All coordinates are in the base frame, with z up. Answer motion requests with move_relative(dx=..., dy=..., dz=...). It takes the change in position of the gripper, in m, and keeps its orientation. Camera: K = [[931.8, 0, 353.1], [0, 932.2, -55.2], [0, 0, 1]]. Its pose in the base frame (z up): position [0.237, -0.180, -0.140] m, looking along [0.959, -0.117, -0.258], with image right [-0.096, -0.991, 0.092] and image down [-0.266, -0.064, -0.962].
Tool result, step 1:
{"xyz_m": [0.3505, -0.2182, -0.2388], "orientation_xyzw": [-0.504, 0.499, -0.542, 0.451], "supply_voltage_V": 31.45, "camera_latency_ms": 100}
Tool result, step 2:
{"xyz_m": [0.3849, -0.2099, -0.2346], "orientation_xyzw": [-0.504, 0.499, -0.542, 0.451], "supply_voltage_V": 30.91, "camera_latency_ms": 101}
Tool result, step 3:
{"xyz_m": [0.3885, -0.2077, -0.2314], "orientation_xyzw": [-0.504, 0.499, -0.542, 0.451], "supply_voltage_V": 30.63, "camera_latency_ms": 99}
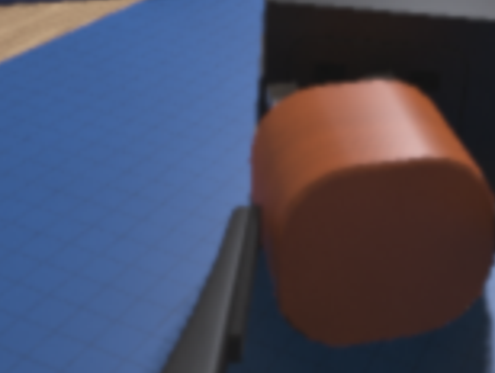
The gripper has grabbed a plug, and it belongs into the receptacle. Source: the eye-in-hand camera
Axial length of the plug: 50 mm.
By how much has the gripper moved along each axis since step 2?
[0.0036, 0.0022, 0.0032]
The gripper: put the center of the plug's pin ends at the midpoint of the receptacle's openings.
move_relative(dx=0.0060, dy=-0.0106, dz=0.0000)
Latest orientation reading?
[-0.504, 0.499, -0.542, 0.451]
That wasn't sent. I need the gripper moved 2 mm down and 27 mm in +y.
move_relative(dx=0.0000, dy=0.0270, dz=-0.0020)
